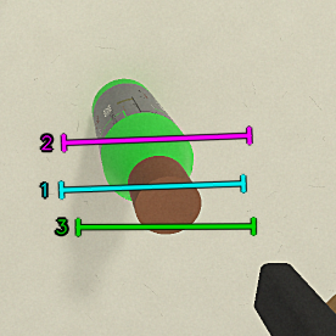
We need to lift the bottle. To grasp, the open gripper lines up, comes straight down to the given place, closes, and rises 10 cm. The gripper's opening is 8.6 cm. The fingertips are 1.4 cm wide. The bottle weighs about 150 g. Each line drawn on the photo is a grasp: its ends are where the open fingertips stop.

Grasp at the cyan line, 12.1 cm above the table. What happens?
It's held firmly, and lifts cleanly.
